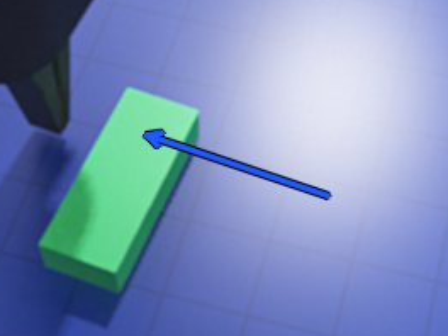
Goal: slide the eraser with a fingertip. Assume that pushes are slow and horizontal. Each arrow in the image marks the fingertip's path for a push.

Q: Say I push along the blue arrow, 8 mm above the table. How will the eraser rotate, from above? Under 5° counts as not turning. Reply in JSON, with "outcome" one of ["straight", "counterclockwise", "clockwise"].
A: {"outcome": "counterclockwise"}
